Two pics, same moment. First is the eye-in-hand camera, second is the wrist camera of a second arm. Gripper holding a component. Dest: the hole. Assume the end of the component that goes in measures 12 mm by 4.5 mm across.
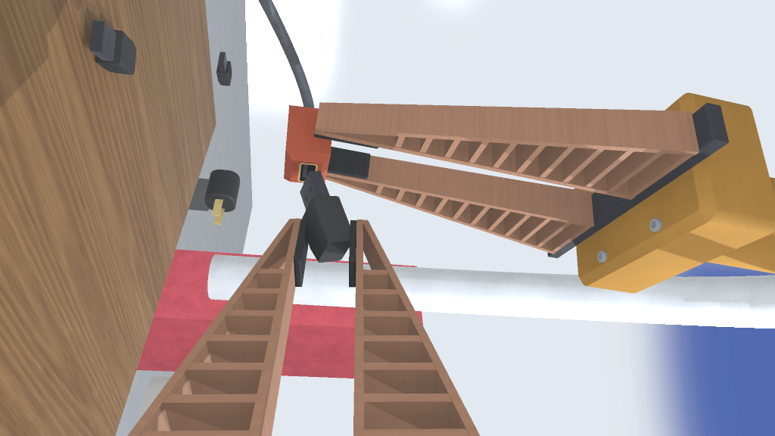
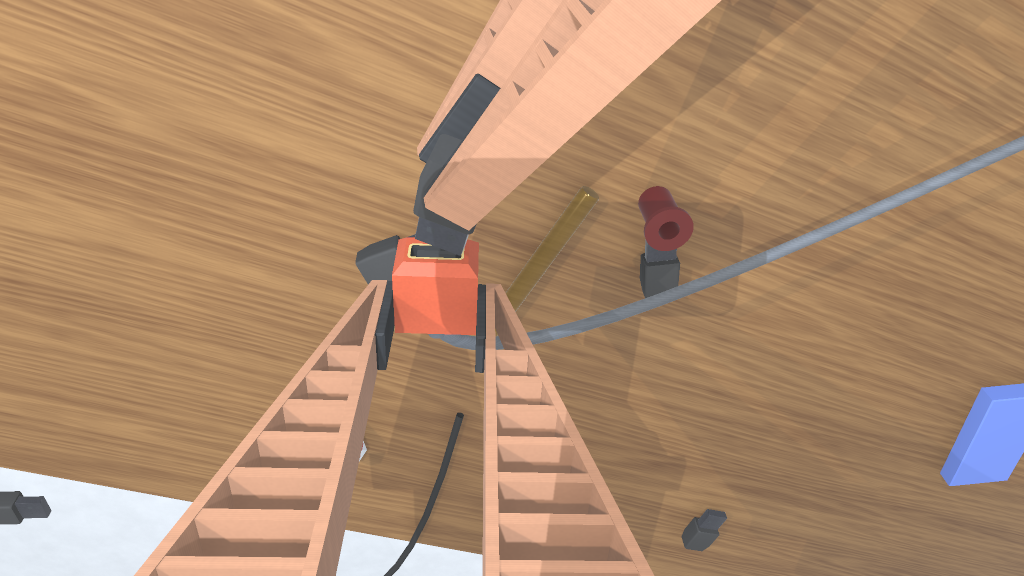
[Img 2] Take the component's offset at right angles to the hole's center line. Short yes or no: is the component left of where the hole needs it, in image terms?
No
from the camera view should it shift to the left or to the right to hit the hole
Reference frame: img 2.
to the left
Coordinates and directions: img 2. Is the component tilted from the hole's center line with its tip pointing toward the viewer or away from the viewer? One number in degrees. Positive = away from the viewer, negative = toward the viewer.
+19
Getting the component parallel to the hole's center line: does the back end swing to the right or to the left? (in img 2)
left
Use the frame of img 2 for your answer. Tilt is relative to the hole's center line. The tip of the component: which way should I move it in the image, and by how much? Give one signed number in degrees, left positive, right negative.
-9°
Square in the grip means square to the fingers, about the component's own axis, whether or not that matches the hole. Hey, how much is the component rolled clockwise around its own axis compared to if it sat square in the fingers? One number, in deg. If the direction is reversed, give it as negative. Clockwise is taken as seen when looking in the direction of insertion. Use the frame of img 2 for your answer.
+21
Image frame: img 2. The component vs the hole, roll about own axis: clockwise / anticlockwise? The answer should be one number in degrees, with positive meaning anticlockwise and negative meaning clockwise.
-14
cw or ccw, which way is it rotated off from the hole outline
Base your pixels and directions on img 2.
cw
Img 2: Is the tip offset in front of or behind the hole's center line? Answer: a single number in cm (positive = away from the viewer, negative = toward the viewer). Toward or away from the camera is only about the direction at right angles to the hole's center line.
-0.10
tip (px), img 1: (309,181)
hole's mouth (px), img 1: (307,173)
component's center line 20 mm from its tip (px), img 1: (326,227)
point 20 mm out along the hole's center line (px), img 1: (304,223)
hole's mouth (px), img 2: (436,251)
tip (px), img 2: (440,241)
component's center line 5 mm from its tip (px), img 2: (443,228)
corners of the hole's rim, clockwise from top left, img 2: (411,244), (461,246), (461,258), (409,256)
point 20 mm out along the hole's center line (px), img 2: (435,180)
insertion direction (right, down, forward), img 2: [-0.06, 0.79, 0.61]
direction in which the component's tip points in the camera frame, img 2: [-0.24, 0.54, 0.81]
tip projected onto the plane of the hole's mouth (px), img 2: (440,254)
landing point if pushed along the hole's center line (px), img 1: (310,172)
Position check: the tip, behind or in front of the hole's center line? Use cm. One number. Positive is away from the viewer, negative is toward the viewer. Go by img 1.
-0.11
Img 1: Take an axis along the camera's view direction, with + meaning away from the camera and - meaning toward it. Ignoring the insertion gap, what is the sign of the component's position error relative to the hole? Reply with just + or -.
-
